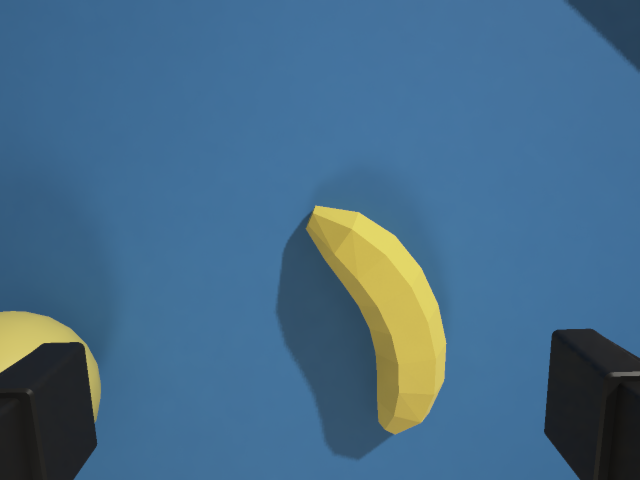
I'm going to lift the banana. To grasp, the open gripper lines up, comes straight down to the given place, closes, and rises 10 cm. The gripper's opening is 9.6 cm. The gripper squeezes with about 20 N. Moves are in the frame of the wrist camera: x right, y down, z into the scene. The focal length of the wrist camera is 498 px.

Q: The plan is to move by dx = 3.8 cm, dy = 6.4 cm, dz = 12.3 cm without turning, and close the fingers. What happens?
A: It slips out as the fingers close.

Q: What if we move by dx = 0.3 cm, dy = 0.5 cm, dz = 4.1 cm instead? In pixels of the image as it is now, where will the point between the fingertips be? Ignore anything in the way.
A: (330, 364)

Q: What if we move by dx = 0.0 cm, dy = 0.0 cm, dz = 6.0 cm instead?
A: (320, 335)

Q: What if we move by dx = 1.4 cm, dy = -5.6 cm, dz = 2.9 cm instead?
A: (372, 149)
